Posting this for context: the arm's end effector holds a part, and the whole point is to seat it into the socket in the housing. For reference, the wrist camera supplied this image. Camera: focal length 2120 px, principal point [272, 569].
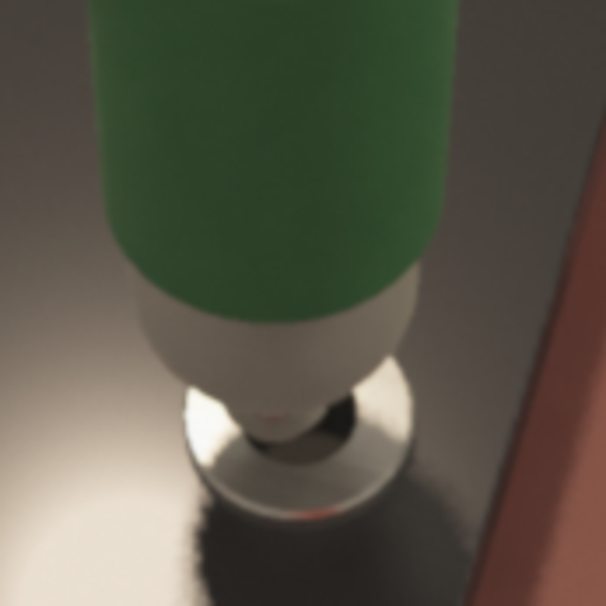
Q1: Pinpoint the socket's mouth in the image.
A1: [298, 410]
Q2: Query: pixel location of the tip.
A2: [273, 406]
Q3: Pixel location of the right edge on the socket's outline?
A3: [359, 408]
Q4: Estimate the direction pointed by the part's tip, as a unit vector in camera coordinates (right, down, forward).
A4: [0.00, 0.46, 0.89]
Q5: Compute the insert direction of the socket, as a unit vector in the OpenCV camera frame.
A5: [0.02, 0.38, 0.93]
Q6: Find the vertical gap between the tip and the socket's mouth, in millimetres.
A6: 5.9 mm
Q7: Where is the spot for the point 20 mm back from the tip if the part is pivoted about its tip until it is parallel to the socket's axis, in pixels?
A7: [266, 270]
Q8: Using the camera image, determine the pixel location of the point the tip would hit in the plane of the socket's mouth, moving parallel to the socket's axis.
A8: [275, 441]
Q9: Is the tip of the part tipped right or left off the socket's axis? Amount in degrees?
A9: left, 1.4°
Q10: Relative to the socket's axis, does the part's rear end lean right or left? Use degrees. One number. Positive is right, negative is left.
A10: 1.4
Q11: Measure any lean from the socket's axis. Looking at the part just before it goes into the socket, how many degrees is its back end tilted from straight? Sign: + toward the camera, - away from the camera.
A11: -5.1°
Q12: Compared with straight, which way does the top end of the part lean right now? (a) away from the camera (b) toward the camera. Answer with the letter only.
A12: a
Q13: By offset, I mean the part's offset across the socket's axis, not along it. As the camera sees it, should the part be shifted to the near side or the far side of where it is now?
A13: the far side
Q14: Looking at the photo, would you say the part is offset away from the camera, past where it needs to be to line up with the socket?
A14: No
